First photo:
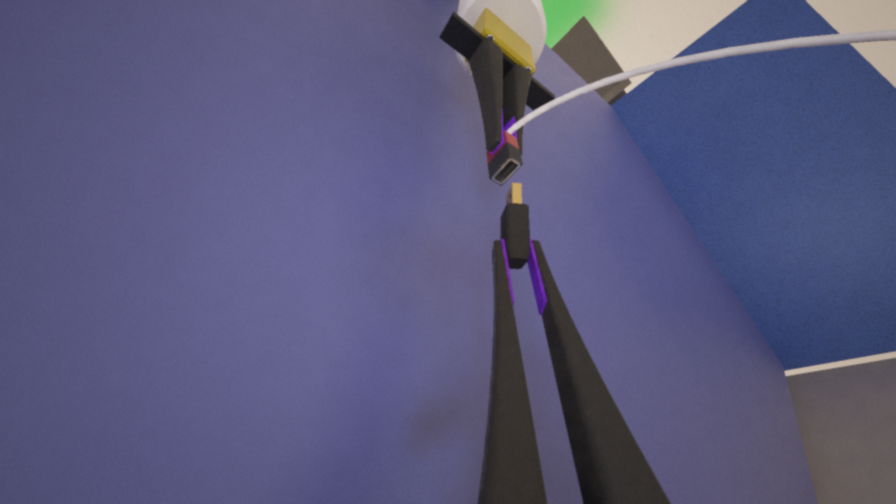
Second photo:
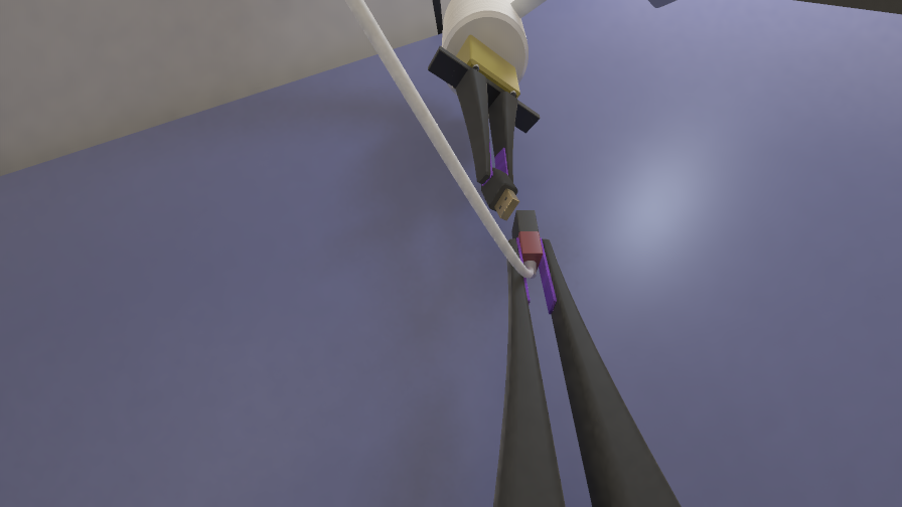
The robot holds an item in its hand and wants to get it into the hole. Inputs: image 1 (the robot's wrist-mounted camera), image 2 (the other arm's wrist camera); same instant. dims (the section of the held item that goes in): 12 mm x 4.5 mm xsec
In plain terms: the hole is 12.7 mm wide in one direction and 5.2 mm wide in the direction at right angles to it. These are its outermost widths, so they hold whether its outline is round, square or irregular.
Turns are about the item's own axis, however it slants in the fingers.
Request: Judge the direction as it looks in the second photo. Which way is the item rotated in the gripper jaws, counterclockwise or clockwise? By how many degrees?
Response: Counterclockwise, 3°

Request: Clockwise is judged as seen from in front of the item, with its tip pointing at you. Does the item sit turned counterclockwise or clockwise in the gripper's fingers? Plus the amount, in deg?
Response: Counterclockwise, 3°

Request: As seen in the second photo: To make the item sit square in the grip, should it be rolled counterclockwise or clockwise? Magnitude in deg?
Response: Clockwise, 3°

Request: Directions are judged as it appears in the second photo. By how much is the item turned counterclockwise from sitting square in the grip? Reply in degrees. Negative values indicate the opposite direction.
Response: 3
